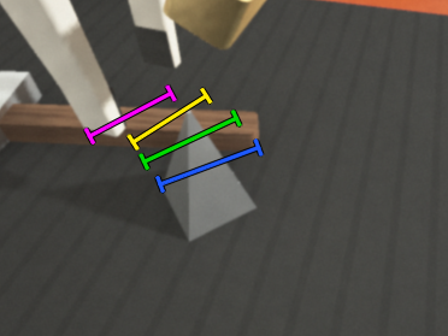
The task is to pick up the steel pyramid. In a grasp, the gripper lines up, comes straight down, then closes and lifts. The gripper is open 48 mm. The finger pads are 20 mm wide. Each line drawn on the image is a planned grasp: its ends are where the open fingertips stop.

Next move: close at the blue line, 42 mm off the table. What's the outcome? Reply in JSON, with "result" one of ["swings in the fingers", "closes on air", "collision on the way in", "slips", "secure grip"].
{"result": "secure grip"}
